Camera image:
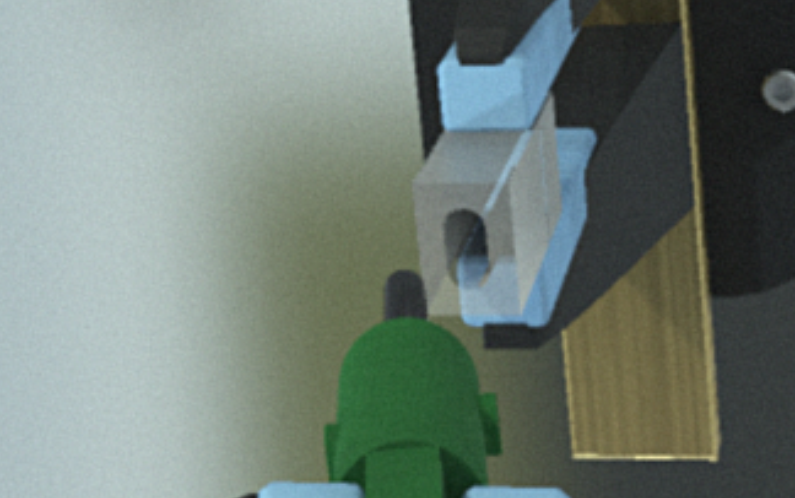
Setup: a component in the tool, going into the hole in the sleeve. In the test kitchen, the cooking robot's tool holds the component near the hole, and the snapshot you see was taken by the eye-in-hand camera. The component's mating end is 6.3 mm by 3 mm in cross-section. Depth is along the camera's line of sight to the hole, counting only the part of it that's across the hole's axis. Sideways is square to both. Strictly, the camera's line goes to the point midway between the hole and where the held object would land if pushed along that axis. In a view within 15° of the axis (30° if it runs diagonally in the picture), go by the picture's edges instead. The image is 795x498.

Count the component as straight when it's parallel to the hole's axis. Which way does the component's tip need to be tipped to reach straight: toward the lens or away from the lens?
Toward the lens, by 5°.
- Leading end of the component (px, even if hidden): [407, 304]

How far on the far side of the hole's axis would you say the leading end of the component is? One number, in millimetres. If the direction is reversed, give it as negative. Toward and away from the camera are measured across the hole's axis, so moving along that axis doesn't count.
1.5

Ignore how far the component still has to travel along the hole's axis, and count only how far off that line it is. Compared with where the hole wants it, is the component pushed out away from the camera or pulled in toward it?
Pushed out
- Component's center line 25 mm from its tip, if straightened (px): [325, 459]
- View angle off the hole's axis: 24 degrees
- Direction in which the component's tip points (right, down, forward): [0.03, -0.24, 0.97]

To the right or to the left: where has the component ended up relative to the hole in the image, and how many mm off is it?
To the left, 2.1 mm

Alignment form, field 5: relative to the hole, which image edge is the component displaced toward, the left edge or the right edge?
Left edge
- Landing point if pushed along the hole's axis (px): [434, 252]

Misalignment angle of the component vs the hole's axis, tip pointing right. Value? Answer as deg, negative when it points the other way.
-11

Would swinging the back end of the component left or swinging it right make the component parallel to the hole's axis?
Left
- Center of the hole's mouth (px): [466, 249]
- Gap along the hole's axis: 10.4 mm
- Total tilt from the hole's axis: 12 degrees
